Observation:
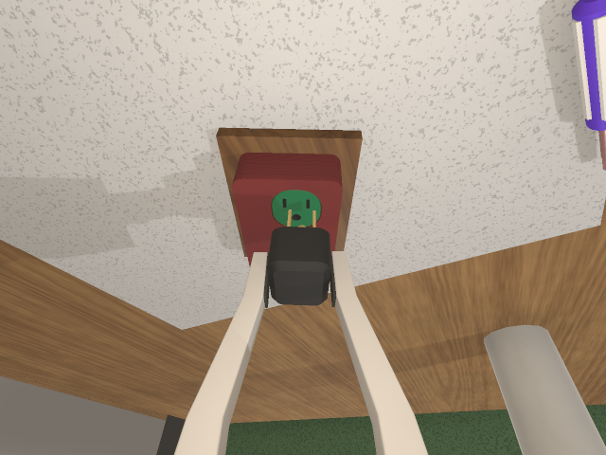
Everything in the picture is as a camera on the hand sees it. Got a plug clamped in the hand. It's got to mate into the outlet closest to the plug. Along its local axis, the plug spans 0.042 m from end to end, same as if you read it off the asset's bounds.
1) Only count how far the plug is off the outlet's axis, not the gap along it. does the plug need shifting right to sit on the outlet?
no

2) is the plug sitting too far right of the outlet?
yes
